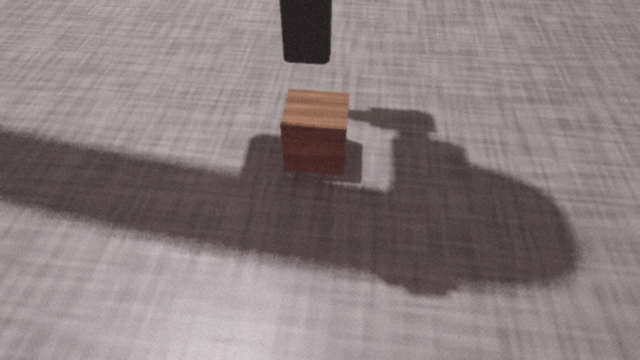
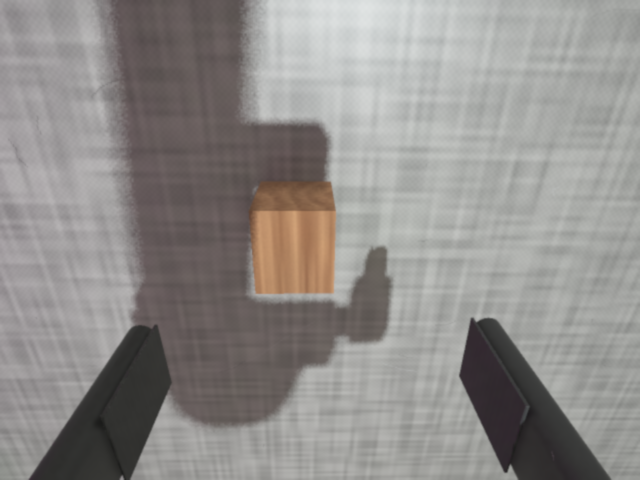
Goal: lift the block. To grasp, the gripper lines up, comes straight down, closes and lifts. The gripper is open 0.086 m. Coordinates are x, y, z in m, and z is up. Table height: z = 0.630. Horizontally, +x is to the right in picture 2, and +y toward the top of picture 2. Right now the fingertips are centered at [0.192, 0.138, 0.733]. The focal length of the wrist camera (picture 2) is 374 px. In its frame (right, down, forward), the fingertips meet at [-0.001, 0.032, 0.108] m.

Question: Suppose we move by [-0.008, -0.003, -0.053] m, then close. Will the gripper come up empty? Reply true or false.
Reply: true

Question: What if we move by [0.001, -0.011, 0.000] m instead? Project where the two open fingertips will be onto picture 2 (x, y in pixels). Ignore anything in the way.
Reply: [176, 382] and [462, 375]

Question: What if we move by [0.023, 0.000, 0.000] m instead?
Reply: [244, 353] and [541, 346]

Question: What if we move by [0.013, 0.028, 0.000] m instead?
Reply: [197, 268] and [532, 261]

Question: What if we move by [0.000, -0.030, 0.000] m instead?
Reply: [181, 427] and [447, 420]

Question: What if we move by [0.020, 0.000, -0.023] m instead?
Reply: [247, 305] and [496, 300]

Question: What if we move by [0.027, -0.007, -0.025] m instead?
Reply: [269, 317] and [508, 312]
